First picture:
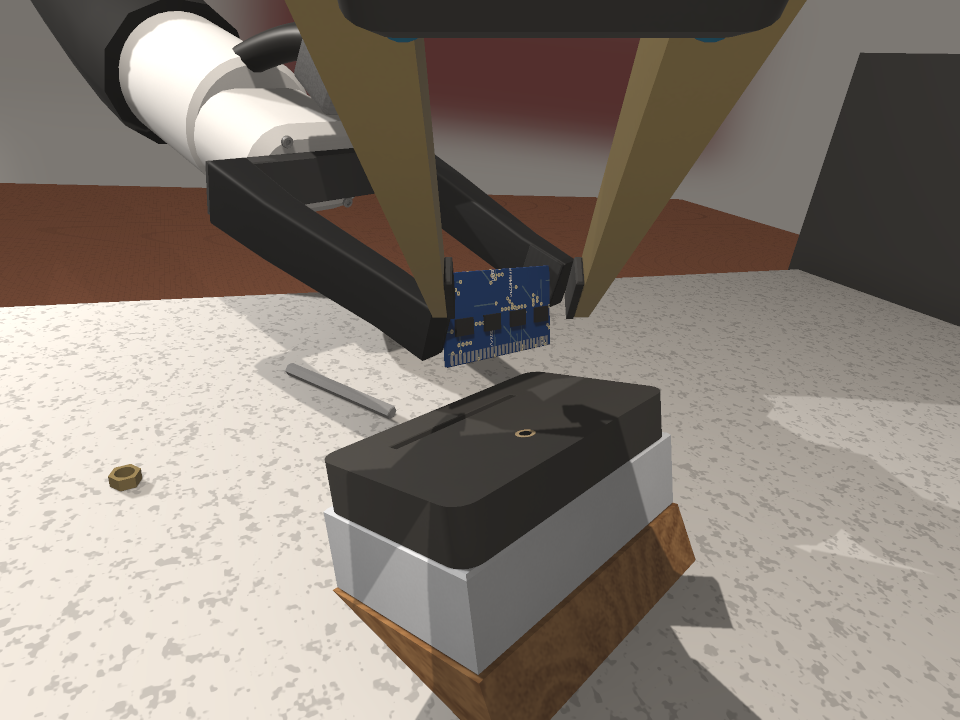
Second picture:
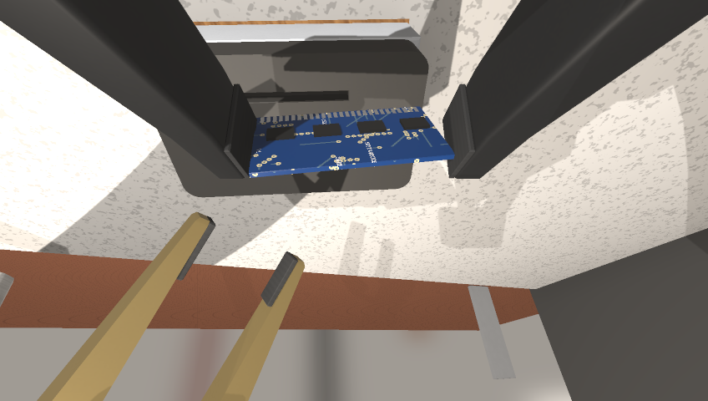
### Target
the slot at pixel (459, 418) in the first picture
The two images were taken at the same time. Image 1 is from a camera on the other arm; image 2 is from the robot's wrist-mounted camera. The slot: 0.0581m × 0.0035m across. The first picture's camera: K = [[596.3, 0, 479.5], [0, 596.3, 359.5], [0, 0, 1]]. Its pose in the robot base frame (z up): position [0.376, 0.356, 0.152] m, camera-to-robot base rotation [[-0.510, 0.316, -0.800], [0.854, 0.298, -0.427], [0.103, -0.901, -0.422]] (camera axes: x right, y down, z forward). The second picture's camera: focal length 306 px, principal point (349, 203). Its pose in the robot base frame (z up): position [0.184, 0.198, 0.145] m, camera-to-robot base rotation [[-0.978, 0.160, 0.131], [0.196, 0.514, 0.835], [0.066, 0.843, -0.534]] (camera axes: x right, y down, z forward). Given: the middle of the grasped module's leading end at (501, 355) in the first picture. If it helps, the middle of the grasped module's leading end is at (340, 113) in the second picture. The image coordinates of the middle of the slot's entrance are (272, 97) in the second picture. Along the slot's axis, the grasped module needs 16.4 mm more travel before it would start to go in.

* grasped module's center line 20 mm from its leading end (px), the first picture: (500, 300)
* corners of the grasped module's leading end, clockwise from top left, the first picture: (446, 367), (545, 344), (548, 344), (449, 367)
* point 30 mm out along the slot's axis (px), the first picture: (448, 333)
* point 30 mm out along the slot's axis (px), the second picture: (260, 136)
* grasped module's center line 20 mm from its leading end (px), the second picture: (349, 144)
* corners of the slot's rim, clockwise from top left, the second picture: (192, 94), (348, 90), (348, 99), (195, 104)
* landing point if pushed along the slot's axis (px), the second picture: (338, 95)
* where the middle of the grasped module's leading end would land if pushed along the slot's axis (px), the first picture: (506, 397)
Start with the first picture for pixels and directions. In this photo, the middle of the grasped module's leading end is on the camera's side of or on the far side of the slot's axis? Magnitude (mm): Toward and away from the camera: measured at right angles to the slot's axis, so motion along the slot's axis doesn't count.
far side, 18.0 mm
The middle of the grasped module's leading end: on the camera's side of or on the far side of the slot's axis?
far side
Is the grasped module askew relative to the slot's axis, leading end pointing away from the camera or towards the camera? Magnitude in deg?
towards, 3°
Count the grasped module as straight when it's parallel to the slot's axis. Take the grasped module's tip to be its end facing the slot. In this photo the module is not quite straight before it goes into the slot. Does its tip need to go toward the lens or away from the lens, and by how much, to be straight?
Away from the lens, 3°
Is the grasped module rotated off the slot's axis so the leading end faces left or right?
left
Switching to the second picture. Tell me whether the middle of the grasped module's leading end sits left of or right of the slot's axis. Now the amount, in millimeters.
right, 24.7 mm
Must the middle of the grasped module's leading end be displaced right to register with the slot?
no
